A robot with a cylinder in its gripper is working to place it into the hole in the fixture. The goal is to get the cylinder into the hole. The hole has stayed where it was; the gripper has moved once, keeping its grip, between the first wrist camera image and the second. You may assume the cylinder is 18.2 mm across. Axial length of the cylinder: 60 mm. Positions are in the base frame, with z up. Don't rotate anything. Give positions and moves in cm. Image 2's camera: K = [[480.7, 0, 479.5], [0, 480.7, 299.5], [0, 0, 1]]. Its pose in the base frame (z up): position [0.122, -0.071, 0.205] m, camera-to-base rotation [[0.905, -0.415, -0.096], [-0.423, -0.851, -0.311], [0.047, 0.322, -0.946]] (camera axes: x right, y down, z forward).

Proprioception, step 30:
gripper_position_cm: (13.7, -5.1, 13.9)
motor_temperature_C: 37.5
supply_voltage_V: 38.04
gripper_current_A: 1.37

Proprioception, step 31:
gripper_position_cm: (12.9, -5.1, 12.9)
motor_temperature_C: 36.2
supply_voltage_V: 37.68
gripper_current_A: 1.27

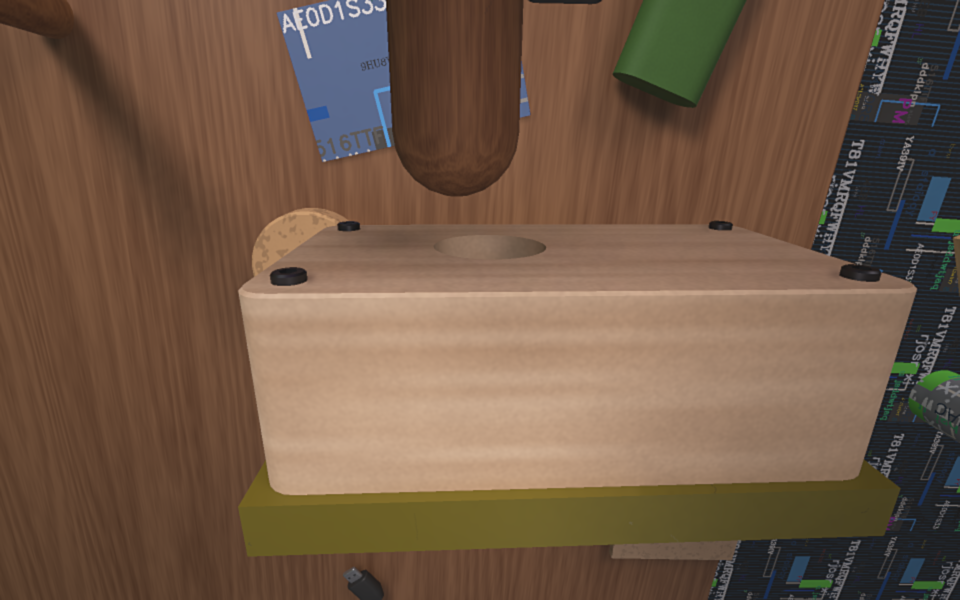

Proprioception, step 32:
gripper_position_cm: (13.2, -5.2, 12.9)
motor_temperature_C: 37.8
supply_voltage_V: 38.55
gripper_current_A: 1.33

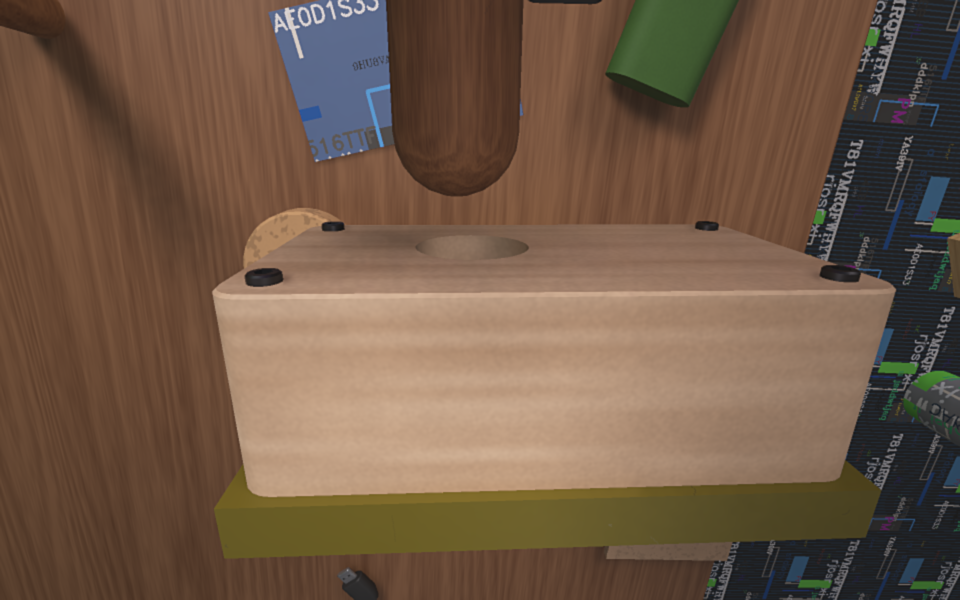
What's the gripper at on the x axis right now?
13.2

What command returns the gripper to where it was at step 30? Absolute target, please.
(13.7, -5.1, 13.9)

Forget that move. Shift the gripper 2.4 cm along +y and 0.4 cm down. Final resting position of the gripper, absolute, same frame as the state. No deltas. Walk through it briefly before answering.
Now at (13.2, -5.2, 12.9)
Move by (0.0, 2.4, -0.4)
x: 13.2 + 0.0 = 13.2
y: -5.2 + 2.4 = -2.8
z: 12.9 - 0.4 = 12.5
Answer: (13.2, -2.8, 12.5)

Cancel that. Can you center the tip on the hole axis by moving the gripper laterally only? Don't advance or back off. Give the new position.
(13.4, -5.3, 12.4)
